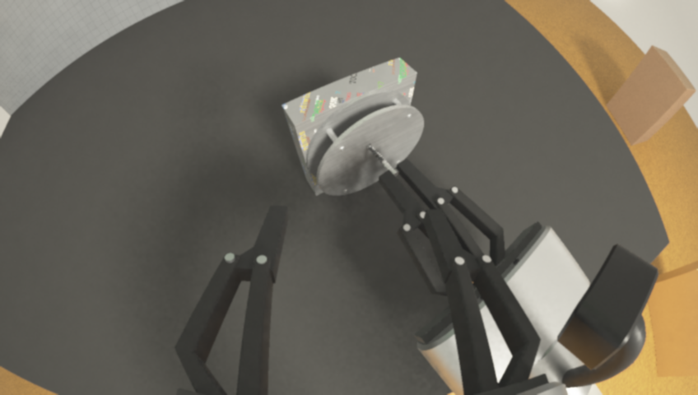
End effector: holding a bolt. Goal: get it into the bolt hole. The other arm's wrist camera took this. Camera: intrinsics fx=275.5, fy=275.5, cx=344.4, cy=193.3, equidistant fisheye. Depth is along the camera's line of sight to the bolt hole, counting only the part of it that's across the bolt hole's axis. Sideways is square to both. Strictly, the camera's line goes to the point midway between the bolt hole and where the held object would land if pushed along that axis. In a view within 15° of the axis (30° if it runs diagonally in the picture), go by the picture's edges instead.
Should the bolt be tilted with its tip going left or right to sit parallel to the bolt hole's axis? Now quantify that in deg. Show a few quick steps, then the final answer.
Tip at (370, 147)
30 mm back along its center line: (394, 173)
If it were straight, that would be at (391, 174)
The difference has a component of 3.0 px right
At about 1.3 px/mm, that's 3.0 / 1.3 = 2.3 mm
Its back end leans asin(2.3 / 30) = 4° that way, so its tip points left
So: Right, 4 degrees
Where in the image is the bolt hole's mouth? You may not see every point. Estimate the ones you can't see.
(368, 145)
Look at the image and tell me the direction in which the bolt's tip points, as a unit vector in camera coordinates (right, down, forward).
[-0.57, -0.73, 0.36]
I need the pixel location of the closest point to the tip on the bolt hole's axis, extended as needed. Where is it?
(371, 149)
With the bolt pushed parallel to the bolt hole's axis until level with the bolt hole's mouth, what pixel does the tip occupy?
(367, 143)
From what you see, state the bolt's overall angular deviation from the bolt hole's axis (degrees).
5 degrees
